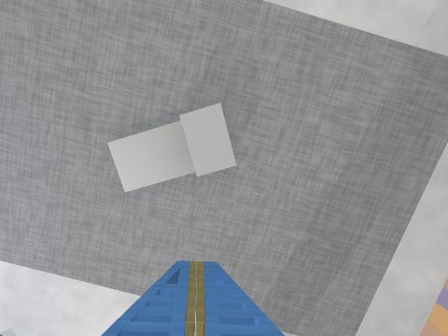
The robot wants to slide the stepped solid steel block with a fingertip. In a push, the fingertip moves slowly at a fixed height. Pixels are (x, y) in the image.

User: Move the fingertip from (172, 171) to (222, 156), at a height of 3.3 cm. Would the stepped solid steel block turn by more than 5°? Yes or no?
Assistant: Yes
